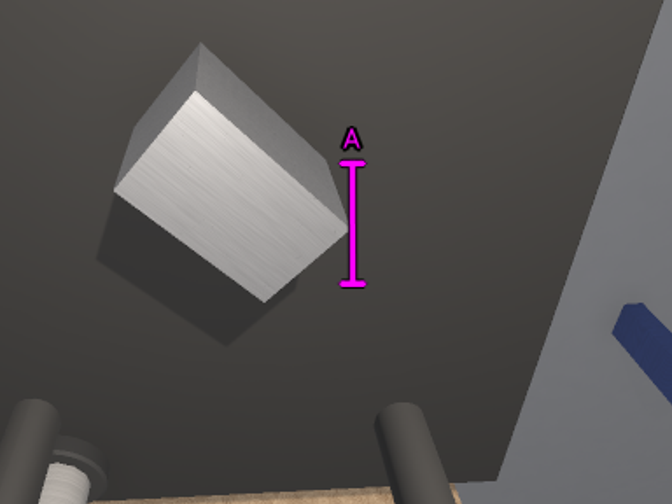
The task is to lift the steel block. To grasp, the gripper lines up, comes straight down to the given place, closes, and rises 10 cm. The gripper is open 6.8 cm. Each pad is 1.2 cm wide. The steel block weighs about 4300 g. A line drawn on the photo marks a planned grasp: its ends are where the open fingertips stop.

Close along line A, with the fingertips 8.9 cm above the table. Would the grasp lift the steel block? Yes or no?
No
